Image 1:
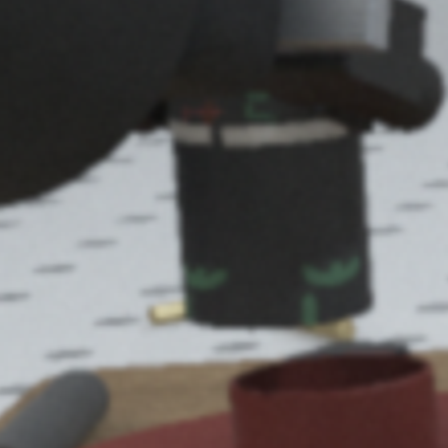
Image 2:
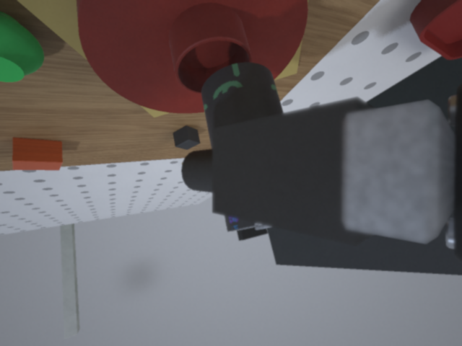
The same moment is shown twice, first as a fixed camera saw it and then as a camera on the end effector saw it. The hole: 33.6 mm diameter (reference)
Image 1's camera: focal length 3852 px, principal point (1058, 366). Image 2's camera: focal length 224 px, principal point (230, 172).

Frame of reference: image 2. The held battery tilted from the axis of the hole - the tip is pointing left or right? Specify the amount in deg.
1° right
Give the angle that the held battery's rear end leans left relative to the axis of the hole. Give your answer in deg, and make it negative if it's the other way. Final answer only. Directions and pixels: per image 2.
+1
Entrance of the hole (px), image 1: (331, 373)
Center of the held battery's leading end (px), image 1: (279, 313)
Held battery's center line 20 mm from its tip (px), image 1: (272, 201)
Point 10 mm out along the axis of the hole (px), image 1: (326, 317)
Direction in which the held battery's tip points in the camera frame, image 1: [0.02, 0.98, 0.21]
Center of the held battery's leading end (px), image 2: (237, 88)
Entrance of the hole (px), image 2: (214, 70)
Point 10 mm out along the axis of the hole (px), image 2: (218, 89)
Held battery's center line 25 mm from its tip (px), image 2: (249, 138)
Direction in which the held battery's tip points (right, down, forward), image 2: [-0.20, -0.95, 0.25]
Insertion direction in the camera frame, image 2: [-0.22, -0.95, 0.24]
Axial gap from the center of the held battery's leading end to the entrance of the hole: 11.8 mm
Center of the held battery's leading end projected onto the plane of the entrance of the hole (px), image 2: (231, 67)
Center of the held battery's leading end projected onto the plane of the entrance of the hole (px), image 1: (286, 379)
